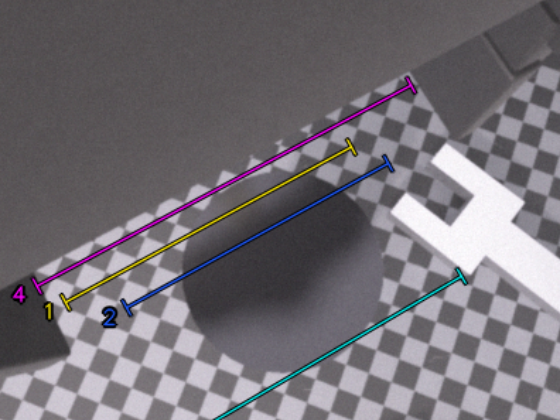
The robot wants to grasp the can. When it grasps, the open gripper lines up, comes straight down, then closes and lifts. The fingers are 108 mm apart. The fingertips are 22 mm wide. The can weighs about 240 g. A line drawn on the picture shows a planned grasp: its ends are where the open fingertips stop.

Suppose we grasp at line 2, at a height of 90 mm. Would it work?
Yes.
